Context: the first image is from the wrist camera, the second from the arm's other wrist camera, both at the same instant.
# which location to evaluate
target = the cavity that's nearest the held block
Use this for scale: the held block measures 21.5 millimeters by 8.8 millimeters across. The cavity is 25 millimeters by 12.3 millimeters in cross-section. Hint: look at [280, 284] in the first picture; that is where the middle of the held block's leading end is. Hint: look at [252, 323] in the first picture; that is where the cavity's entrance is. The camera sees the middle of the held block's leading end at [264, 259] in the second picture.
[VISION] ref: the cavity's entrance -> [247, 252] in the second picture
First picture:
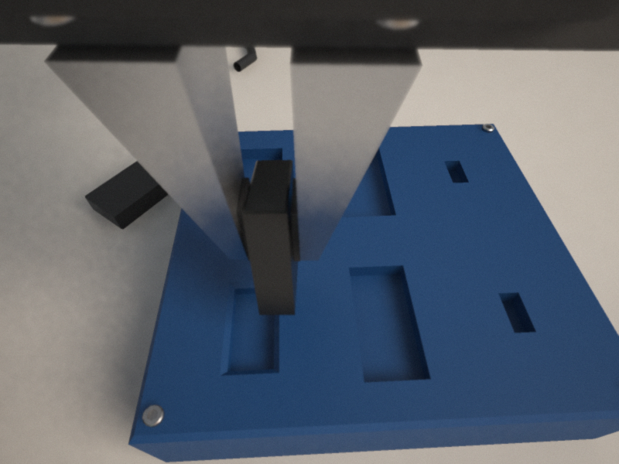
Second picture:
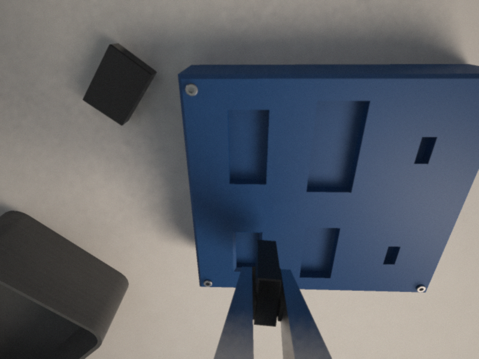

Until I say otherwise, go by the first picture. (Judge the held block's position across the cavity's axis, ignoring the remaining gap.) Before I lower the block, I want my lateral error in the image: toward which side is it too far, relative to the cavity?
The right.

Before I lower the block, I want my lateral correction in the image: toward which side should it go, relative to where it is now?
The left.

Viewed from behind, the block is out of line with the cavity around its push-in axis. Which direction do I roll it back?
Counterclockwise

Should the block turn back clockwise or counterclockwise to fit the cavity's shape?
counterclockwise

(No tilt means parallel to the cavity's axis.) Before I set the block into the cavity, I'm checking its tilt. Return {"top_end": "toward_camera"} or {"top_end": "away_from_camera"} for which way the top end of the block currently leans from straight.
{"top_end": "away_from_camera"}

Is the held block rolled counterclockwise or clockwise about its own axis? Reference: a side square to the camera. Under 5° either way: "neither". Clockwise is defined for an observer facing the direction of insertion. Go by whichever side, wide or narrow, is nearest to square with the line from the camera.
clockwise

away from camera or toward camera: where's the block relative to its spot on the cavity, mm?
away from camera, 4.1 mm

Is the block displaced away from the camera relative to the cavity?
Yes
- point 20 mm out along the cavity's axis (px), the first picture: [242, 287]
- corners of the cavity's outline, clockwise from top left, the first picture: [233, 286], [274, 284], [273, 367], [226, 369]
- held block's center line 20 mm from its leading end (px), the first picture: [274, 225]
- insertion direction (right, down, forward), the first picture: [0.00, 0.62, 0.78]
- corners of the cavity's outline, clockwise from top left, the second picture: [235, 234], [259, 234], [258, 270], [236, 269]
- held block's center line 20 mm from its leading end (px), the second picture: [266, 284]
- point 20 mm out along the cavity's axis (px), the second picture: [246, 282]
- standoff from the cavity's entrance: 11.0 mm
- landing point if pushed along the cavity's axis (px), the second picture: [263, 244]
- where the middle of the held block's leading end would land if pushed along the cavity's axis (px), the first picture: [282, 303]
